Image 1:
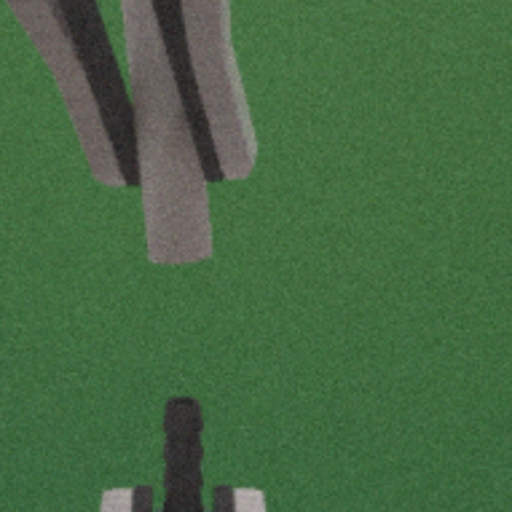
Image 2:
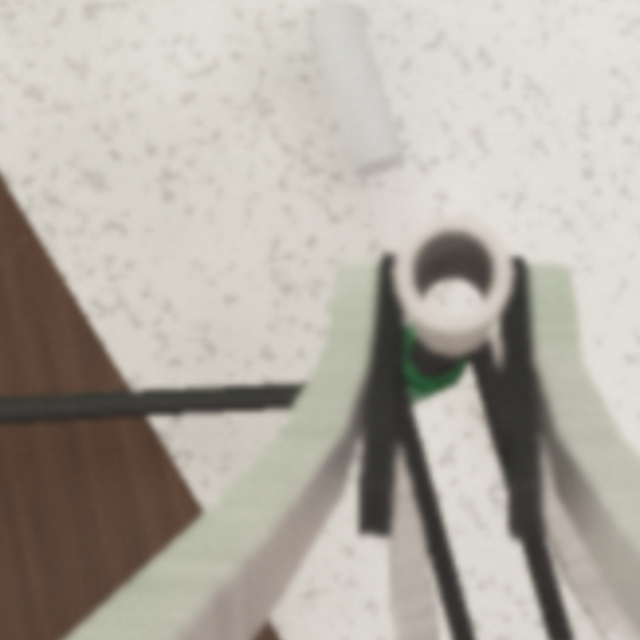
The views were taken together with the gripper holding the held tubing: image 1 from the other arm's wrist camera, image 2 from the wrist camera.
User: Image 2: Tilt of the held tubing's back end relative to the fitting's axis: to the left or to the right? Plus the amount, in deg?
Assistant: Left, 5 degrees
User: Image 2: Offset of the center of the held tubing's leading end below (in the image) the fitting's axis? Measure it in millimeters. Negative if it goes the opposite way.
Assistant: -1.9
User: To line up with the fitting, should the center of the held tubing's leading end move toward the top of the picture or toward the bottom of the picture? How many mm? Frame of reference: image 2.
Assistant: Down, 1.9 mm
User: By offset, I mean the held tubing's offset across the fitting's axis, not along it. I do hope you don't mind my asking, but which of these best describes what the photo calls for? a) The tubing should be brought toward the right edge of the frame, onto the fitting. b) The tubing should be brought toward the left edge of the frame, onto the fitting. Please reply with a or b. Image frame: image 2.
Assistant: a
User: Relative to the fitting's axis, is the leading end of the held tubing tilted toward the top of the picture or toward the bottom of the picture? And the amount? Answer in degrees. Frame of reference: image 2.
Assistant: Up, 1 degree
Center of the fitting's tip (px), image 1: (183, 401)
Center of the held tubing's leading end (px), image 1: (181, 257)
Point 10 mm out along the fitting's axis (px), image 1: (183, 327)
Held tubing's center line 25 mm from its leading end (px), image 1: (161, 60)
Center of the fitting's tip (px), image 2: (444, 344)
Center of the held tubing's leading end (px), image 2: (452, 311)
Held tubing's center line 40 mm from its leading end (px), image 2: (453, 276)
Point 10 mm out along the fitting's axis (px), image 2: (453, 337)
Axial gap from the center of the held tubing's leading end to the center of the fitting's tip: 18.7 mm
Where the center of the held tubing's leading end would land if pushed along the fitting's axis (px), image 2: (436, 326)
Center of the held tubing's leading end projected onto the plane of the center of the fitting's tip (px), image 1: (181, 396)
